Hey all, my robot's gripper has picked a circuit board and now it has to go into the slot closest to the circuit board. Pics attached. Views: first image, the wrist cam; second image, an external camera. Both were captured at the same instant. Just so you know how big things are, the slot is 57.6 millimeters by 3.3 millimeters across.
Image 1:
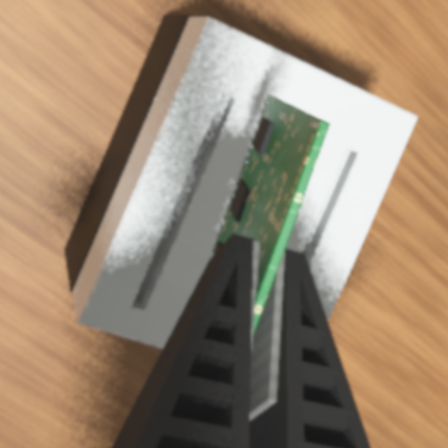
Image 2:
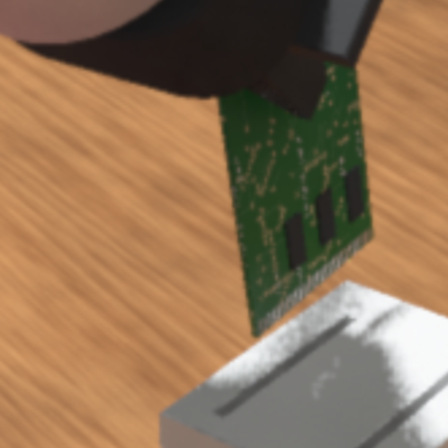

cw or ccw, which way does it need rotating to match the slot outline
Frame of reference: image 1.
cw
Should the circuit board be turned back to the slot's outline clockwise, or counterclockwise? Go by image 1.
clockwise
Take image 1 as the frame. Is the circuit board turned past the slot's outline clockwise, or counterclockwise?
counterclockwise
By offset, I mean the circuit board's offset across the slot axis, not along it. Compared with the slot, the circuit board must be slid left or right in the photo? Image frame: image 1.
Left
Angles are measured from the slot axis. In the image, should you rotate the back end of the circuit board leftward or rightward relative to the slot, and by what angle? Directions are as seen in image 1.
Rightward, 8°
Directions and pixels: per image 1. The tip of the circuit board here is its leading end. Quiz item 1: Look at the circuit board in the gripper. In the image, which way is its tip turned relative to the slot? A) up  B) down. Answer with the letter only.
B
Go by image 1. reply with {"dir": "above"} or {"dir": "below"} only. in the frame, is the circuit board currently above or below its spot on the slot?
{"dir": "above"}
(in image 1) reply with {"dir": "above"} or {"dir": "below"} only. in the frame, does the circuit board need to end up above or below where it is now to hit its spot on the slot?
{"dir": "below"}
